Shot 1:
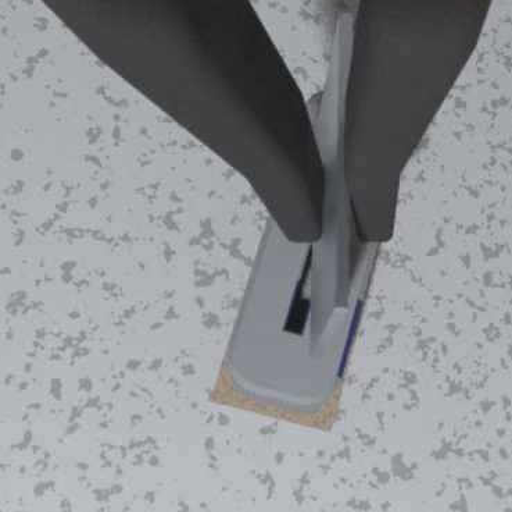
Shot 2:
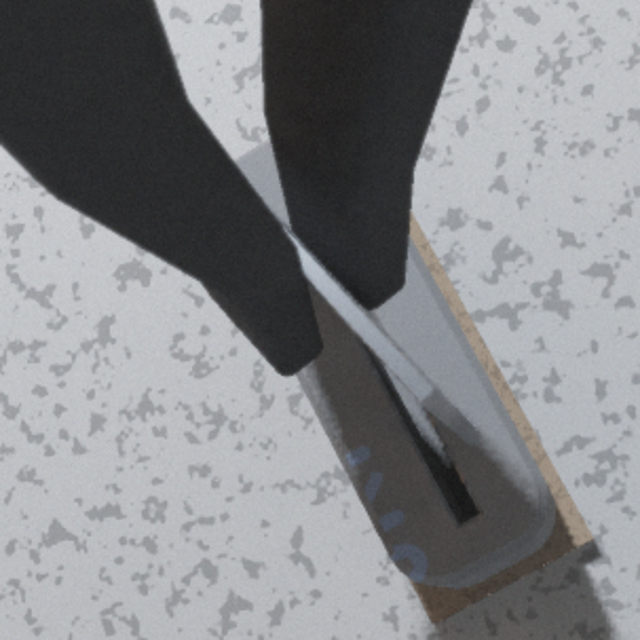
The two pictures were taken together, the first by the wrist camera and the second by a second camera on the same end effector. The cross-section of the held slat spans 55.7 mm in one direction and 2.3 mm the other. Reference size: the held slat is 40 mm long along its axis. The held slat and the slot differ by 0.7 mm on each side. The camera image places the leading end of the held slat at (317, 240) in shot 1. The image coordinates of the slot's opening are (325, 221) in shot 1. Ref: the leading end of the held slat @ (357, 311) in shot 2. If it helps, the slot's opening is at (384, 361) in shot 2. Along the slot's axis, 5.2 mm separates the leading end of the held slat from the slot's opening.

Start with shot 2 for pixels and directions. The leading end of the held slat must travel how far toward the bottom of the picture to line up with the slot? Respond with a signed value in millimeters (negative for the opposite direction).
6.7
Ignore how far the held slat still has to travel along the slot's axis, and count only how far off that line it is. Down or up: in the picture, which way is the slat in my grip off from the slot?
up
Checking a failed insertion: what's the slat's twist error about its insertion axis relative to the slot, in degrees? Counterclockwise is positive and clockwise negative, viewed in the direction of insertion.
14°
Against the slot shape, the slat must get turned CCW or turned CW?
CW
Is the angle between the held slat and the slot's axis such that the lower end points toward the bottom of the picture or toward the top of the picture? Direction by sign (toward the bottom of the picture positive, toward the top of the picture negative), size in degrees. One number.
-2
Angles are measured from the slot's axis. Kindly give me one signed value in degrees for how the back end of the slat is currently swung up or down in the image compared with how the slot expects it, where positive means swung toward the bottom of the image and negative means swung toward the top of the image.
+2°
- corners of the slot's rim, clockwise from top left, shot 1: (347, 117), (361, 122), (300, 333), (285, 329)
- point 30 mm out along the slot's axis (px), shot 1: (339, 163)
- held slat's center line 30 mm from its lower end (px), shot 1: (335, 180)
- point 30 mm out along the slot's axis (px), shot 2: (330, 303)
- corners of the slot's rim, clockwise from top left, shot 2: (296, 219), (315, 208), (479, 513), (458, 524)
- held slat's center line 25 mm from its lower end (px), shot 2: (307, 261)
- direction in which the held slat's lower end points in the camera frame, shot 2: [0.20, 0.04, 0.98]
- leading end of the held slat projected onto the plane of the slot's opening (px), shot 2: (366, 321)
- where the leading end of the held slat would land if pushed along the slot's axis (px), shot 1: (315, 248)
